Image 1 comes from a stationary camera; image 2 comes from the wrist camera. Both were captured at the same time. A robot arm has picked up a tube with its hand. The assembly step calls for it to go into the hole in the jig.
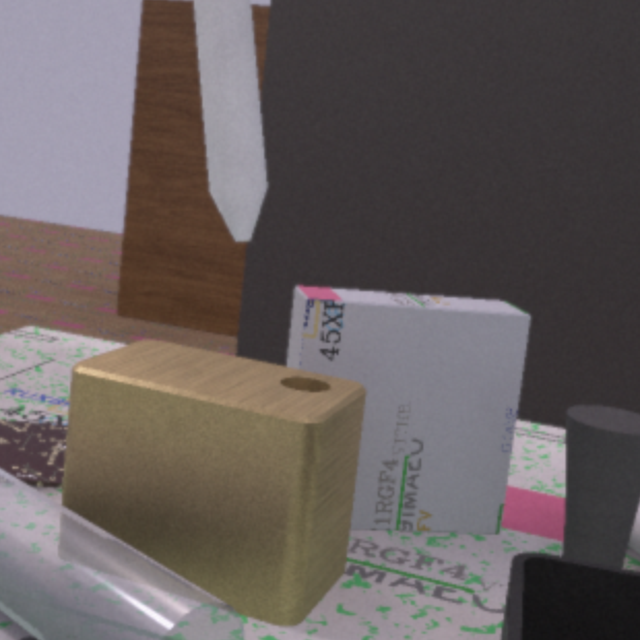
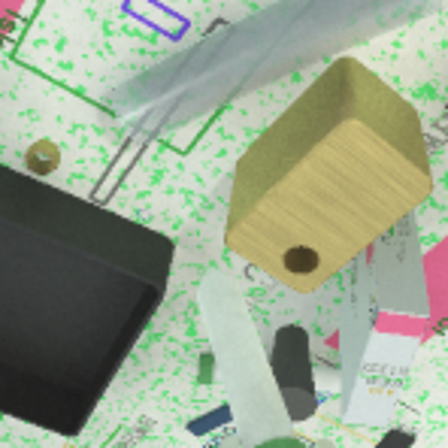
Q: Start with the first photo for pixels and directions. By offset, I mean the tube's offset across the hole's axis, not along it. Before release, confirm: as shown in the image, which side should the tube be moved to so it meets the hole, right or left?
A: Right
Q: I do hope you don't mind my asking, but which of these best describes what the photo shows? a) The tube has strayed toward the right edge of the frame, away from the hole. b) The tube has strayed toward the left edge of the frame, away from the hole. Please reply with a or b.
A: b
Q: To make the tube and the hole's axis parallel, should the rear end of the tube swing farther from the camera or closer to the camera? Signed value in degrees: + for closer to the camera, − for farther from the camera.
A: 14.1
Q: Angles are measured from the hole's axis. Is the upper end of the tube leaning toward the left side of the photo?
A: Yes
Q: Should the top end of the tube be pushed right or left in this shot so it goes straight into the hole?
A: Right.
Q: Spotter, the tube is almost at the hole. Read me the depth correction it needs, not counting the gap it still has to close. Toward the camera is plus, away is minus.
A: -34 mm
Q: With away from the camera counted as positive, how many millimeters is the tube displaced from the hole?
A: -34 mm
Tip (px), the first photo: [243, 240]
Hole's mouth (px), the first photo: [305, 384]
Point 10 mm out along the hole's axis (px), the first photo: [309, 346]
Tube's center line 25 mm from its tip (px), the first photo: [233, 128]
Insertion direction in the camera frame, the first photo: [-0.10, 0.99, 0.14]
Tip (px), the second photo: [211, 271]
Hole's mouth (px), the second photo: [301, 260]
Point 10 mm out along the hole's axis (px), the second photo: [300, 278]
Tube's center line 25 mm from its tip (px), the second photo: [227, 321]
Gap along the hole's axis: 40 mm
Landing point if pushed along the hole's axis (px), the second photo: [223, 195]
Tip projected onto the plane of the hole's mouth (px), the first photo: [225, 416]
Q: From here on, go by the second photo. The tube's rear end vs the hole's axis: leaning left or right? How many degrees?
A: 16.0° right
